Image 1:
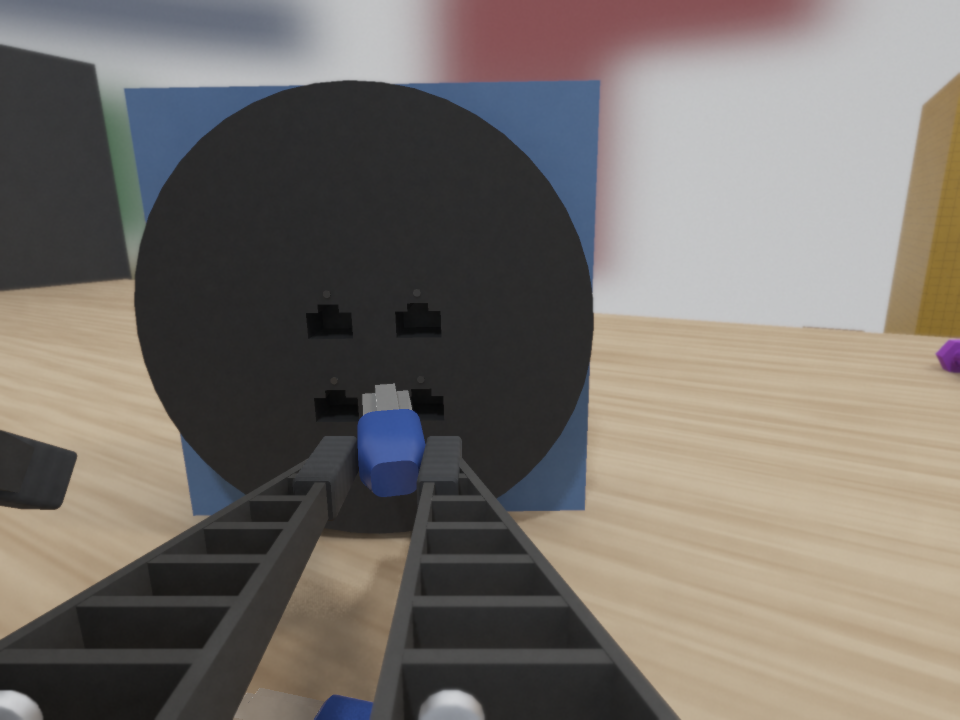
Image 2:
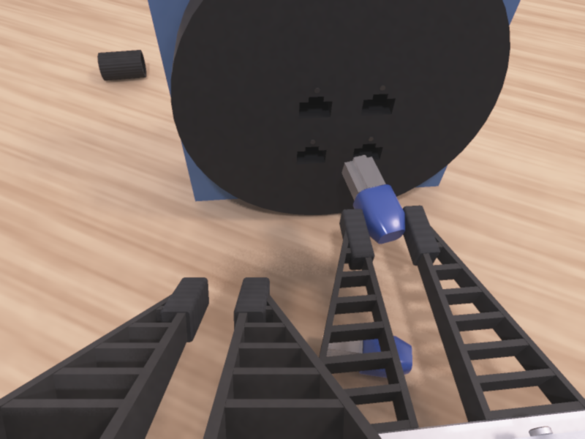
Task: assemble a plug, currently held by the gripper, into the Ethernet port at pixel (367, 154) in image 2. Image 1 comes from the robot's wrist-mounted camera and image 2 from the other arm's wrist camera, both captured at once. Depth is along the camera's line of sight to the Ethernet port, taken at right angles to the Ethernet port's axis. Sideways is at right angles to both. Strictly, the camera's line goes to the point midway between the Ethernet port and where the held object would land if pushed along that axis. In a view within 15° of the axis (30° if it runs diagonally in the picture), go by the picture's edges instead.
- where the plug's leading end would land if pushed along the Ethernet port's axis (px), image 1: [392, 389]
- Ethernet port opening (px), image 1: [422, 408]
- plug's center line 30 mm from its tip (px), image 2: [387, 228]
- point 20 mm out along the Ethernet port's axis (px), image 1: [413, 435]
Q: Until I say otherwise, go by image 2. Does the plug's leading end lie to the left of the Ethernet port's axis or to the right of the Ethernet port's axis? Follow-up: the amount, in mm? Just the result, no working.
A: left, 5.4 mm
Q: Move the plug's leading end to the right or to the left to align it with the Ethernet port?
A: right
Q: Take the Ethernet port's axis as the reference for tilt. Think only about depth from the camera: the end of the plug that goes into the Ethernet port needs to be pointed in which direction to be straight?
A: Away from the camera
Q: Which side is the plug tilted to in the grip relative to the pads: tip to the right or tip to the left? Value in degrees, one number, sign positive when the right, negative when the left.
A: -12
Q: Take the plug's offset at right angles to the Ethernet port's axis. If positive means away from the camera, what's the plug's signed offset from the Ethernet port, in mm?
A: -8.2 mm
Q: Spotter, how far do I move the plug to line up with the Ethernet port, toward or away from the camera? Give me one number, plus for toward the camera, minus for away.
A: -8.2 mm
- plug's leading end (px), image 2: [356, 164]
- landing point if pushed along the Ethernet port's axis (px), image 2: [350, 145]
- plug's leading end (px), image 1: [386, 403]
